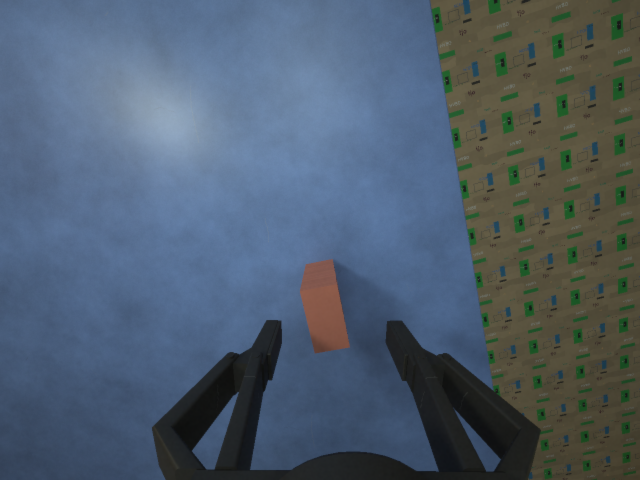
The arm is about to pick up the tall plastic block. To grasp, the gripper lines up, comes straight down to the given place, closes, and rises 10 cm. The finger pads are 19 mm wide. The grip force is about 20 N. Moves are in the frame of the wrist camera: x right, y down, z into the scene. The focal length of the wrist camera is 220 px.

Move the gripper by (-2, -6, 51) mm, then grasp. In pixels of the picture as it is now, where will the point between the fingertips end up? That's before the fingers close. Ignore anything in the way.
(328, 304)

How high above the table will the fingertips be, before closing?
22 mm

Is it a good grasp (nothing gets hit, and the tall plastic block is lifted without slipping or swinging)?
Yes

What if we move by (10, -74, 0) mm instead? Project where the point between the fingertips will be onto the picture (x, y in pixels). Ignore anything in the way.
(346, 235)

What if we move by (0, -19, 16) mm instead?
(332, 301)

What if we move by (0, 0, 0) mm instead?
(333, 330)

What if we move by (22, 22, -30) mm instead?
(371, 385)
